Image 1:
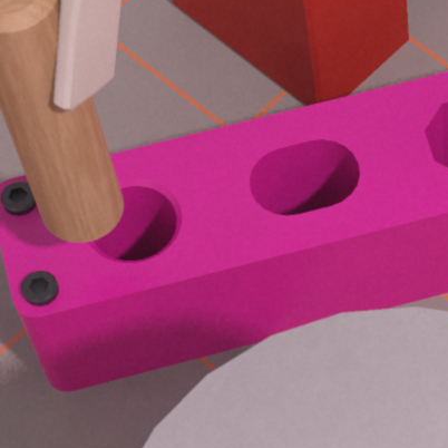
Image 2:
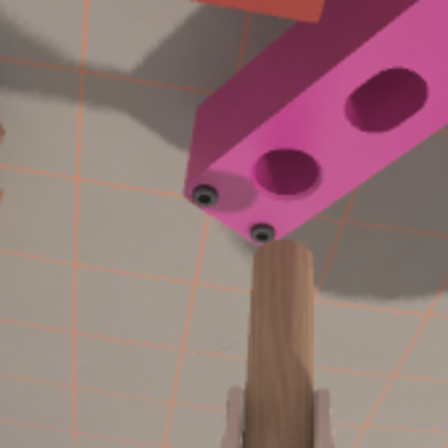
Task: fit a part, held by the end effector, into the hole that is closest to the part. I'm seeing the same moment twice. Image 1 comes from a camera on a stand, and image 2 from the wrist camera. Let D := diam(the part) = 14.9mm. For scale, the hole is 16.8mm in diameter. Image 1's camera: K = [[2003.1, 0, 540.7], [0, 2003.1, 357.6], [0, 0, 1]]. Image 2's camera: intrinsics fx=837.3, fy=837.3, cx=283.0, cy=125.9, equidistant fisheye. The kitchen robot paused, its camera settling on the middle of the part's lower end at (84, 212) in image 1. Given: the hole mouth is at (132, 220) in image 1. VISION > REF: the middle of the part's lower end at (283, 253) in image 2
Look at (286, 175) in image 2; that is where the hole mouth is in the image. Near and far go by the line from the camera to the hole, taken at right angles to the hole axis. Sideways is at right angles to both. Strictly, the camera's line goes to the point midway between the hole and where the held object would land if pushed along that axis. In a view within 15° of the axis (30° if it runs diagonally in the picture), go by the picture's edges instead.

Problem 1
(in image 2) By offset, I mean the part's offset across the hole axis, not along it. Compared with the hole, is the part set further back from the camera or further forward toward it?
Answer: Further back

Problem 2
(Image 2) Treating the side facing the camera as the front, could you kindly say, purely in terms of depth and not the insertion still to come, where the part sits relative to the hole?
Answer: Behind it
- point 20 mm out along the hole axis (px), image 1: (115, 165)
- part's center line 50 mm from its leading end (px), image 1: (30, 54)
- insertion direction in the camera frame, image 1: [-0.03, 0.44, 0.90]
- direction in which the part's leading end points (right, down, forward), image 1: [-0.03, 0.44, 0.90]
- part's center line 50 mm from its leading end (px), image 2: (278, 429)
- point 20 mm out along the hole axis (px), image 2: (284, 233)
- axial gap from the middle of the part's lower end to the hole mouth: 17.6 mm
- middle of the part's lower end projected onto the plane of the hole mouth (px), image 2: (284, 203)
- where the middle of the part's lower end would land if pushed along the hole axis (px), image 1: (100, 259)
